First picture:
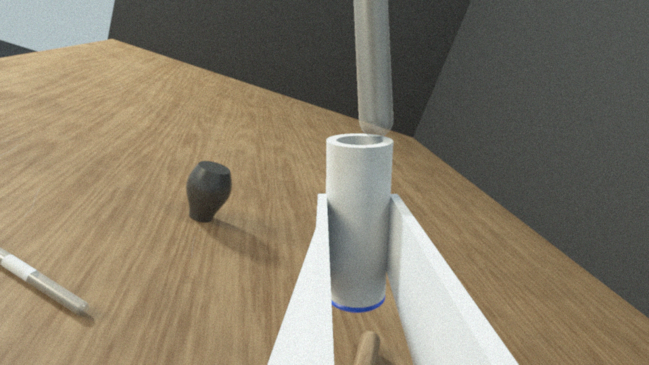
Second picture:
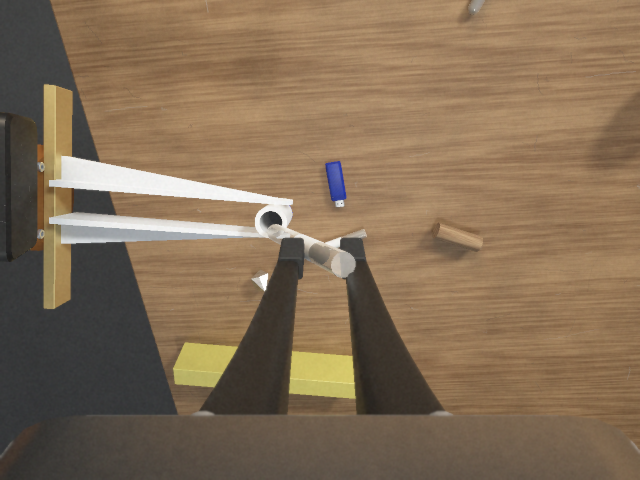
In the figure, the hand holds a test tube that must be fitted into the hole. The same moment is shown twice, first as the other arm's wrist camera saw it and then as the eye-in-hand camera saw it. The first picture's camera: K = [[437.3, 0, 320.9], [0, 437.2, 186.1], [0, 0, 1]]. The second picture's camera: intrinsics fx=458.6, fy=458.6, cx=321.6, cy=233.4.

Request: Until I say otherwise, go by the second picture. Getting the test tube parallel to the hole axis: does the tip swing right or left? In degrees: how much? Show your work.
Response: Tip at (273, 231)
50 mm back along its center line: (304, 246)
If it were straight, that would be at (260, 249)
The difference has a component of 44.0 px right
At about 2.57 px/mm, that's 44.0 / 2.57 = 17.1 mm
Its rear end leans asin(17.1 / 50) = 20° that way, so its tip points left
=> Right, 20 degrees
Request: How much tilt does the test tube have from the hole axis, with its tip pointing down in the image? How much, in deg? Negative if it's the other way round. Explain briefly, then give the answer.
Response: Tip at (273, 231)
50 mm back along its center line: (304, 246)
If it were straight, that would be at (260, 249)
The difference has a component of 1.6 px up in the image
At about 2.54 px/mm, that's 1.6 / 2.54 = 0.6 mm
Its rear end leans asin(0.6 / 50) = 1° that way, so its tip points down in the image
=> 1
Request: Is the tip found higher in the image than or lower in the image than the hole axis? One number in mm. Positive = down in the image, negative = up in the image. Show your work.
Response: Tip at (273, 231), hole at (270, 222)
Gap along the axis ≈ 0.4 mm
Pushed straight in, it lands at (273, 231)
Its miss has a component of 9.0 px down in the image
Scale that way ≈ 2.01 px/mm
Offset = 9.0 / 2.01 = 4.5 mm
=> 4.5
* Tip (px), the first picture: (376, 136)
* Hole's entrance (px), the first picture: (359, 140)
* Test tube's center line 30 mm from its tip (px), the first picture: (371, 15)
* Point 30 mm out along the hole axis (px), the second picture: (263, 230)
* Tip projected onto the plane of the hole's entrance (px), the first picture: (376, 138)
